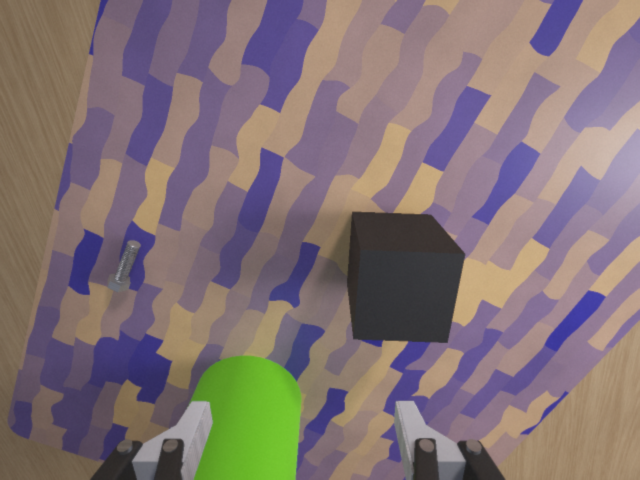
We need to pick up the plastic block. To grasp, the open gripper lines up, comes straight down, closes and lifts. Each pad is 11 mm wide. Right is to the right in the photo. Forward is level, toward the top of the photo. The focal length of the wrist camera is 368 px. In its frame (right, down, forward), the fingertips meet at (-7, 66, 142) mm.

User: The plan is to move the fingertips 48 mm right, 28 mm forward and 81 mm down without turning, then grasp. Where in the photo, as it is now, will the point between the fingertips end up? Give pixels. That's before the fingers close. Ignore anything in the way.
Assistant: (396, 259)

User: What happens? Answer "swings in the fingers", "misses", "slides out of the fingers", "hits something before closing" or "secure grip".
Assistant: secure grip

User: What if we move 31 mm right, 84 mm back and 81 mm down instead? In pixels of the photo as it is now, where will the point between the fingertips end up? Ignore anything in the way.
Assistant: (357, 408)
